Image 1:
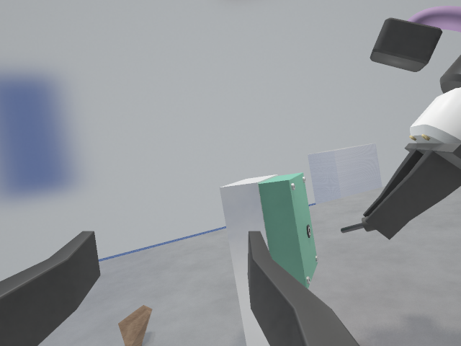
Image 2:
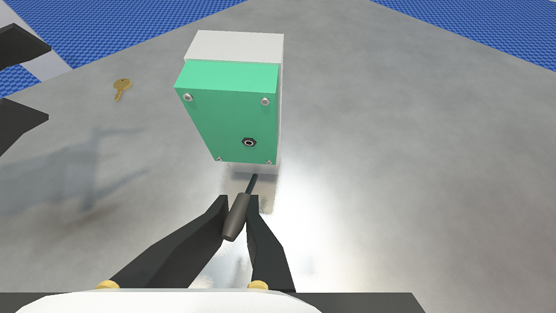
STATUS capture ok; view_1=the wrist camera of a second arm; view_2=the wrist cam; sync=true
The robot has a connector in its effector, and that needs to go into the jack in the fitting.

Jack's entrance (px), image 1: (309, 231)
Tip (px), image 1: (341, 230)
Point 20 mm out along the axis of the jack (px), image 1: (336, 229)
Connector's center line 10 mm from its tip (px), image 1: (354, 227)
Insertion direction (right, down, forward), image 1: [-0.90, 0.14, 0.42]
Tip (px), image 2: (256, 175)
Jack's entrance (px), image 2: (248, 143)
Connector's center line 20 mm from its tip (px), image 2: (244, 200)
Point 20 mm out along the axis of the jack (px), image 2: (244, 168)
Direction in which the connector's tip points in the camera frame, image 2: [0.25, -0.68, 0.69]
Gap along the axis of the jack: 22.3 mm
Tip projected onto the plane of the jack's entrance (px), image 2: (260, 146)
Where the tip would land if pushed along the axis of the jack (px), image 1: (311, 232)
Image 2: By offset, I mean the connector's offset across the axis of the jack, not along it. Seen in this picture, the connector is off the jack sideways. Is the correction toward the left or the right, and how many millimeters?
Toward the left, 7.9 mm
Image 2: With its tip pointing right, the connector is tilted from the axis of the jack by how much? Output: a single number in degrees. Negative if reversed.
13
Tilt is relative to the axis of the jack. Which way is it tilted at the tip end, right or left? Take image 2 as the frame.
right
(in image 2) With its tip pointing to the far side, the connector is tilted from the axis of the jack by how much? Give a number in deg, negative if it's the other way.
13
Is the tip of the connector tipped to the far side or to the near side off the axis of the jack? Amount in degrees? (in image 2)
13° to the far side
